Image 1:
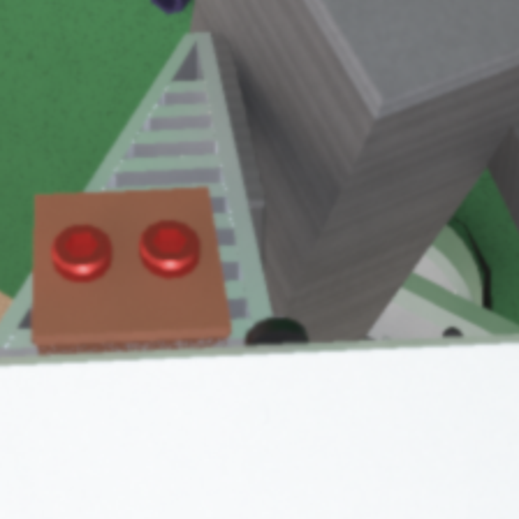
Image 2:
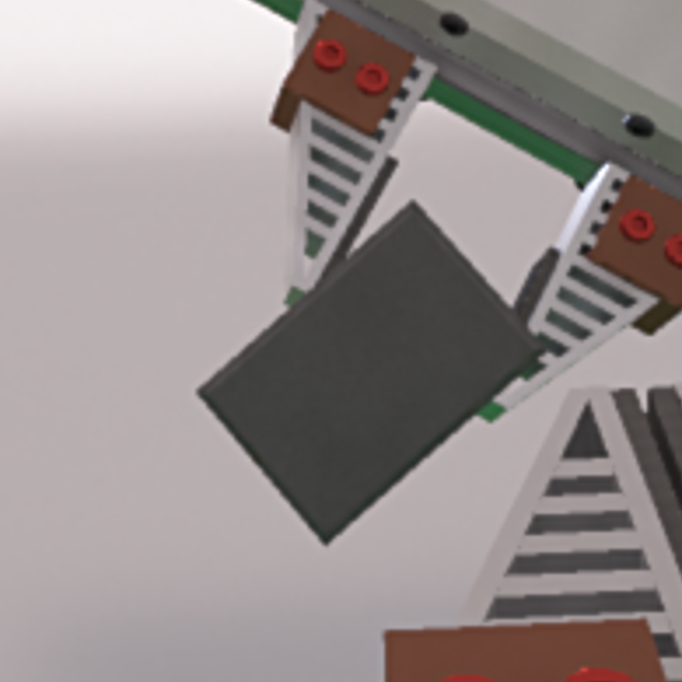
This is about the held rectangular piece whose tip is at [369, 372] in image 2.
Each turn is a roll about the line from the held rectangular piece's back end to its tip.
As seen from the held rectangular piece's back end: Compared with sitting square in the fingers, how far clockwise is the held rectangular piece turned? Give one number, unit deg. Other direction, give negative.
-19

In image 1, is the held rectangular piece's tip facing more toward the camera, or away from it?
away

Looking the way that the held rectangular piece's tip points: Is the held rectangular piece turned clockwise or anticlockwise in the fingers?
anticlockwise
